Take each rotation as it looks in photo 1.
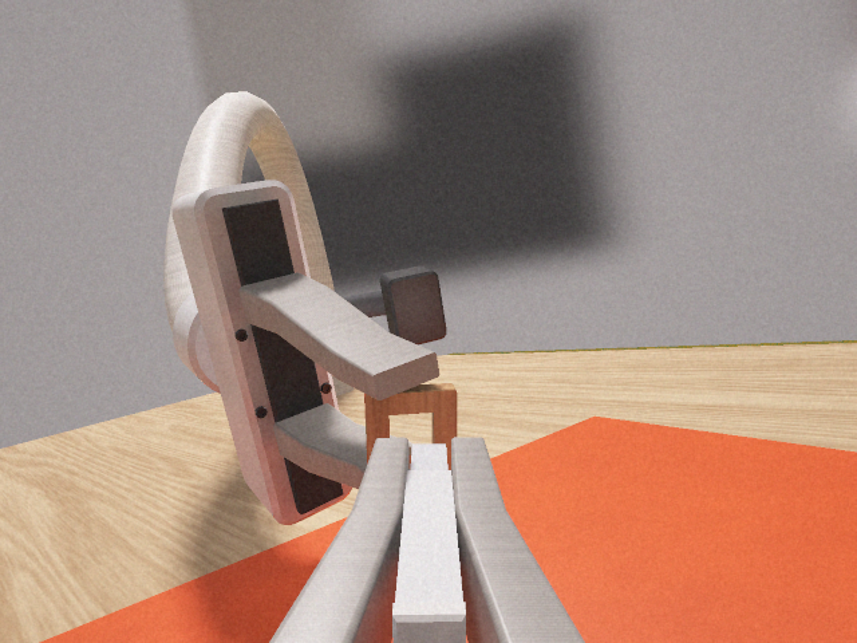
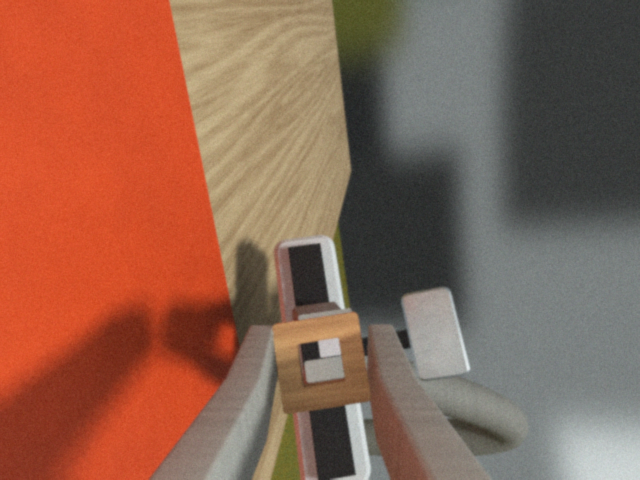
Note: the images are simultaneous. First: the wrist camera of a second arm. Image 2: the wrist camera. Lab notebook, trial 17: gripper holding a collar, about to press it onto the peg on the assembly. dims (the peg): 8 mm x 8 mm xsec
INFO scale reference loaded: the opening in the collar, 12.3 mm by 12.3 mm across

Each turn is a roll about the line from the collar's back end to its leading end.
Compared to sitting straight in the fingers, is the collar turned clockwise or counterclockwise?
Clockwise
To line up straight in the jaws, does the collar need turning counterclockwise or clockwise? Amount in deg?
Counterclockwise, 8°
